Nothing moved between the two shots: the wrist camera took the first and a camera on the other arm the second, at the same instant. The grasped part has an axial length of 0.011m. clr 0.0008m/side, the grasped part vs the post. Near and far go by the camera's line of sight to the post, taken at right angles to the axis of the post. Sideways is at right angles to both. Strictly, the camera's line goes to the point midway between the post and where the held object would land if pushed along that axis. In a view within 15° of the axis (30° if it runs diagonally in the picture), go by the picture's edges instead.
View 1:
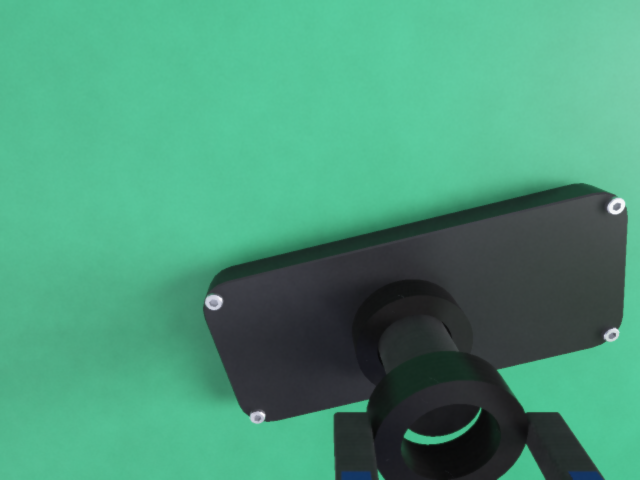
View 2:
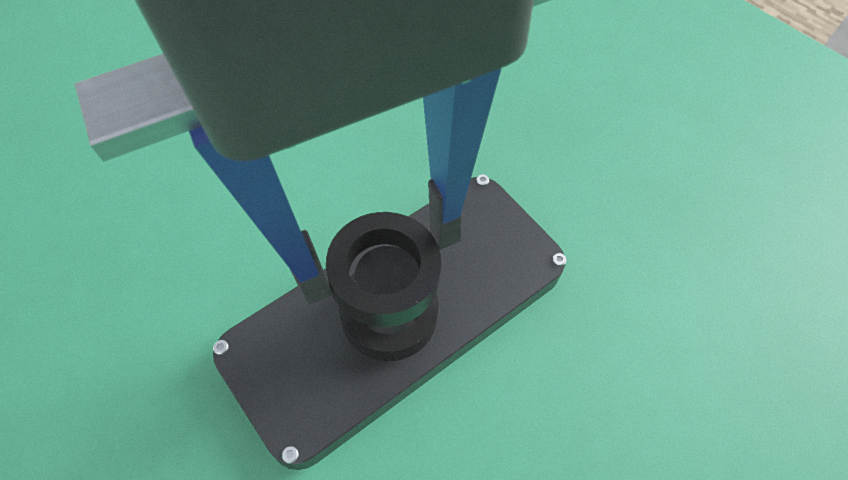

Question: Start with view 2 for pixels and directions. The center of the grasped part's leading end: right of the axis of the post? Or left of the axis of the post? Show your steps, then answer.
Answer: Leading end at [384, 275], post at [387, 274]
Gap along the axis ≈ 1.3 mm
Pushed straight on, it lands at [384, 277]
Its miss has a component of 3.3 px left
Scale that way ≈ 2.86 px/mm
Offset = 3.3 / 2.86 = 1.2 mm
Final answer: left
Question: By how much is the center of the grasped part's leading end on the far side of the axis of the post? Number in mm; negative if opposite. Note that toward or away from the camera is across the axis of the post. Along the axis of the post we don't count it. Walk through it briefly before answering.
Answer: View 2: leading end at [384, 275], post at [387, 274]
View 1: leading end at [436, 409], post at [440, 404]
Let g be the gap along the axis, d the offset away from view 2's camera, and s the offset to the right in view 2
s ≈ -1.2 mm
In view 2 it looks -0.3 mm out along the axis: 0.45 g + 0.9 d + 0.01 s = -0.3
In view 1 it looks 0.8 mm out along the axis: 0.72 g - 0.49 d + 0.49 s = 0.8
Solving: g = 1.3 mm, d = -1.0 mm
Final answer: -1.0
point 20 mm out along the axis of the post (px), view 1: [468, 467]
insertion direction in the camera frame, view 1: [-0.07, -0.37, 0.92]
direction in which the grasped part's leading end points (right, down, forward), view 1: [-0.07, -0.38, 0.92]
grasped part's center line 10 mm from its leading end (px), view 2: [383, 262]
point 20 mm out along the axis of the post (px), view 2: [386, 247]
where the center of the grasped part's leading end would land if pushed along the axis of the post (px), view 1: [435, 406]
